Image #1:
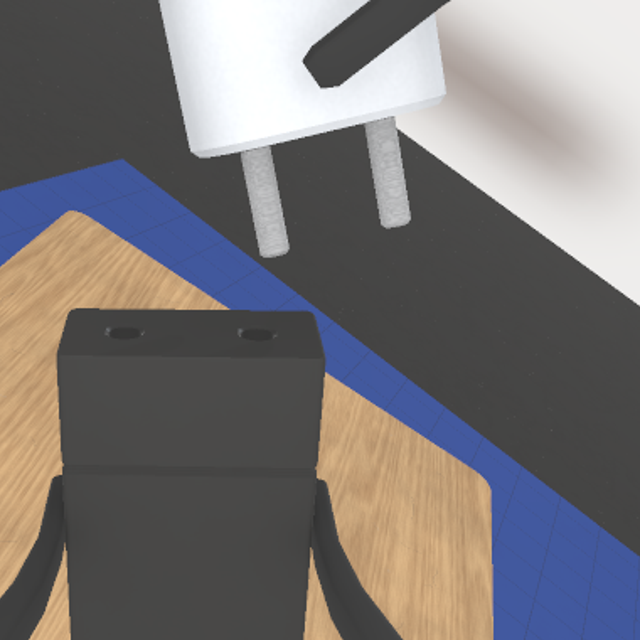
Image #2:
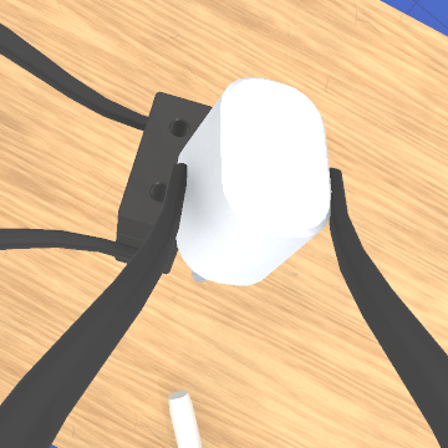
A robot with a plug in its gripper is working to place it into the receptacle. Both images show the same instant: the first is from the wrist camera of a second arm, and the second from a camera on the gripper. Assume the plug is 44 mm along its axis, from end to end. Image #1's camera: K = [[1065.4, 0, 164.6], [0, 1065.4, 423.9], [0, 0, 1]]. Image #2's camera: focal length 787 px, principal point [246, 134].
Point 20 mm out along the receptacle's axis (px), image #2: [177, 130]
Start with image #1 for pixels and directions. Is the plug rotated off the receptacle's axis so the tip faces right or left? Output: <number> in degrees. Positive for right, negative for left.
14
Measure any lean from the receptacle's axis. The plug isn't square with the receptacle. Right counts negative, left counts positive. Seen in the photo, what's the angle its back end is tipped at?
14°
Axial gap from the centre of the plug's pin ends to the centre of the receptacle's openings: 9.8 mm
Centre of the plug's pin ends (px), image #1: [336, 240]
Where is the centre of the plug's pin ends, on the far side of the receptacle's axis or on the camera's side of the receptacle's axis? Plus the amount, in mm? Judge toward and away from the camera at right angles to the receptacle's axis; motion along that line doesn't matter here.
Far side, 13.9 mm
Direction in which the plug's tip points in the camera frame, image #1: [0.22, 0.94, 0.26]
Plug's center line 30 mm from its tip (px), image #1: [299, 30]
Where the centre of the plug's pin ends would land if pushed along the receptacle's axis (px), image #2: [194, 248]
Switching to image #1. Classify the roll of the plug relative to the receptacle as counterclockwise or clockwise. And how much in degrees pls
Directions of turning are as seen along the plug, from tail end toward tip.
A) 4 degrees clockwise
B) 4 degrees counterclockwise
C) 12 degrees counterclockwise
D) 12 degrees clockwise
C
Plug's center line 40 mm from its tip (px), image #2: [269, 160]
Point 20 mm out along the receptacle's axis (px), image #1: [192, 194]
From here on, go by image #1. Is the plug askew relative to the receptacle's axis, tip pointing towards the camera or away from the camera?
Towards
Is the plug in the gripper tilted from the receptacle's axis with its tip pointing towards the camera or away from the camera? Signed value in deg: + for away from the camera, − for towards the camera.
-11
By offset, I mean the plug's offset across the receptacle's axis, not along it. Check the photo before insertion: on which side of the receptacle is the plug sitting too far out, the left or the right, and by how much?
The right, 20.5 mm
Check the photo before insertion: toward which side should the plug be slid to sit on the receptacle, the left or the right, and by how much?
The left, 20.5 mm
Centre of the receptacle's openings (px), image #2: [170, 159]
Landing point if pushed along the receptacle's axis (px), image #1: [331, 301]
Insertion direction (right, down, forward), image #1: [0.00, 0.88, 0.47]
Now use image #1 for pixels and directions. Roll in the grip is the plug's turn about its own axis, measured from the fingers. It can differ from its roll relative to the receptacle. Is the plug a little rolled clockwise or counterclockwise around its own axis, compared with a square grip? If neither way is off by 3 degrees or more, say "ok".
Counterclockwise
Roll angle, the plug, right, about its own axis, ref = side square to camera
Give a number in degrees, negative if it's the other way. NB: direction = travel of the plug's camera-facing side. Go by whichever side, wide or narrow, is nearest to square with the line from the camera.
17
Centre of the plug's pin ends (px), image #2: [199, 238]
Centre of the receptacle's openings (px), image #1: [191, 332]
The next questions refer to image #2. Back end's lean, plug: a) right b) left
a
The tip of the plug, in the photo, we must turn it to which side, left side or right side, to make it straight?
right
